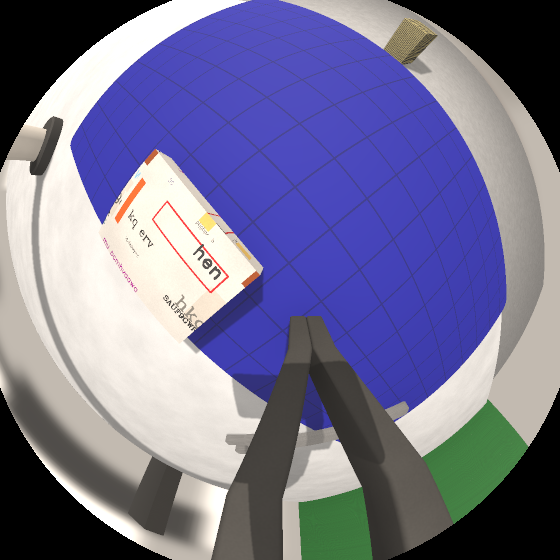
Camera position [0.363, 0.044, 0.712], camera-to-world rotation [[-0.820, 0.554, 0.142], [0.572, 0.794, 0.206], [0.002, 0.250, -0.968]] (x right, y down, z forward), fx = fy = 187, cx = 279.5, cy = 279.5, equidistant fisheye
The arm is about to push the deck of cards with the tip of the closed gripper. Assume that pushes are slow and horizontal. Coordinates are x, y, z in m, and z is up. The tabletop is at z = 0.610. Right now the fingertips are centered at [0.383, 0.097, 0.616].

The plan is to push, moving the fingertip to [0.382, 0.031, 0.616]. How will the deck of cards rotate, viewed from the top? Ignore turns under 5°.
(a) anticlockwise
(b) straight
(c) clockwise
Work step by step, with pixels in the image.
The push goes from [304, 330] to [235, 233].
In the image, it goes mostly up.
The center of mass is at [166, 246].
The push's line passes right of the center of mass.
Pushing up, right of the center of mass, turns it counterclockwise.
Answer: a

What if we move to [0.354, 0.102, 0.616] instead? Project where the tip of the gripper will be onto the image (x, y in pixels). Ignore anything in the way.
[349, 308]

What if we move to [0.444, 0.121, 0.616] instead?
[250, 390]

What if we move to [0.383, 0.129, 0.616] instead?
[328, 361]
